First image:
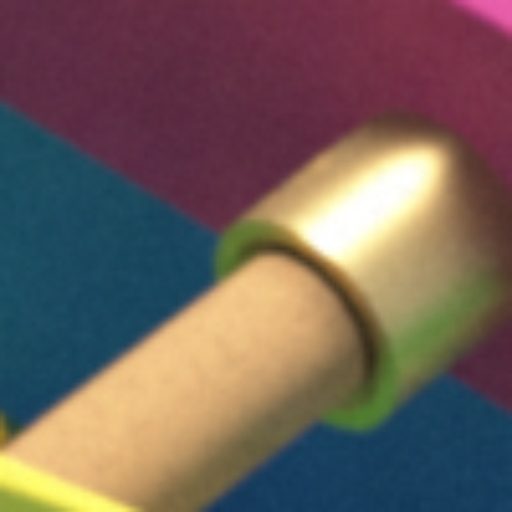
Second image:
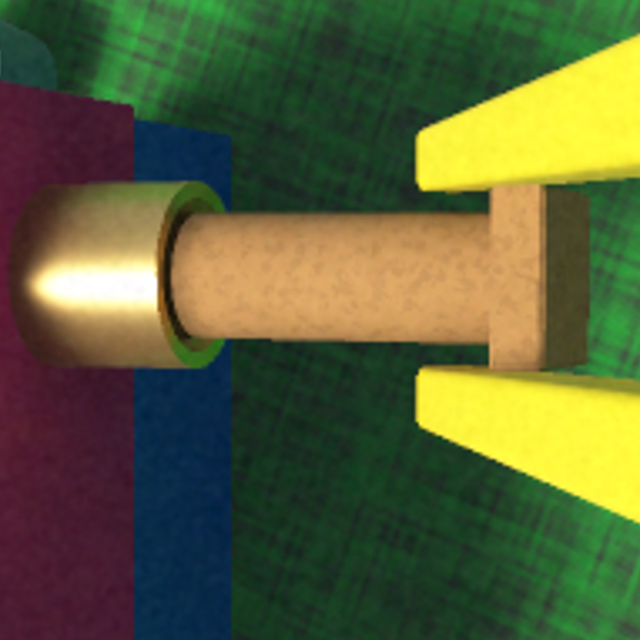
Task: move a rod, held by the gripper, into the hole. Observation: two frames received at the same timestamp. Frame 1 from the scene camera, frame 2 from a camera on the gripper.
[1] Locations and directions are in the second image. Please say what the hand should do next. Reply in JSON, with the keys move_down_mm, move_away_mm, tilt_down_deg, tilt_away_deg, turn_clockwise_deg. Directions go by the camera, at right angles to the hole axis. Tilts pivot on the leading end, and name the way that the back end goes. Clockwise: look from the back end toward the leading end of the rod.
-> {"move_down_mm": 0.0, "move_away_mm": 0.0, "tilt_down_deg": -1, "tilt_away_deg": 0, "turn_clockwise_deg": 0}
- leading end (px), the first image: (303, 326)
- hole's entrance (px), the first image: (305, 325)
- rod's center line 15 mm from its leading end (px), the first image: (161, 434)
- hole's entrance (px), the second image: (198, 274)
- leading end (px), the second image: (200, 274)
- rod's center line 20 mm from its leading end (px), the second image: (396, 277)
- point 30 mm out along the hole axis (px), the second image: (498, 274)
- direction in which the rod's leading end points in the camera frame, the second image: [-0.95, -0.01, 0.32]
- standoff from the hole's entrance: 0.2 mm
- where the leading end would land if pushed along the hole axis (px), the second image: (197, 274)
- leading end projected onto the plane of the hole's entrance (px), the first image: (305, 324)
